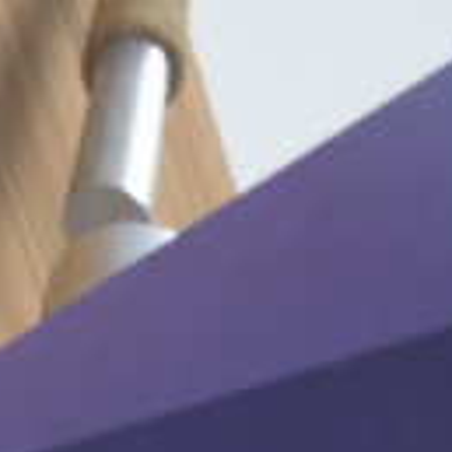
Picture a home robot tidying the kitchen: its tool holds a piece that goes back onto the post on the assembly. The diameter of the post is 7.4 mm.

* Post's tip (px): (106, 224)
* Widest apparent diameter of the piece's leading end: 173 px
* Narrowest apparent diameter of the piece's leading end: 148 px
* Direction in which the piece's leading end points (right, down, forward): [0.17, -0.60, 0.78]
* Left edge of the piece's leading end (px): (47, 284)
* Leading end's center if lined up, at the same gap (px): (85, 345)
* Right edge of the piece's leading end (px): (218, 311)
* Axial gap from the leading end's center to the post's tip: 18.9 mm
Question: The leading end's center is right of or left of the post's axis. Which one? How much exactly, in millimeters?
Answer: 2.9 mm right
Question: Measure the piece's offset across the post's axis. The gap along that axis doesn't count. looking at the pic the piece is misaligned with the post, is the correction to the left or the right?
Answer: to the left
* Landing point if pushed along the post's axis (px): (147, 181)
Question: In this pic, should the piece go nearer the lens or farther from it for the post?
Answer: Farther
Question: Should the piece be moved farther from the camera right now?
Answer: Yes
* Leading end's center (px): (132, 297)
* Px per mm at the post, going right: 12.0
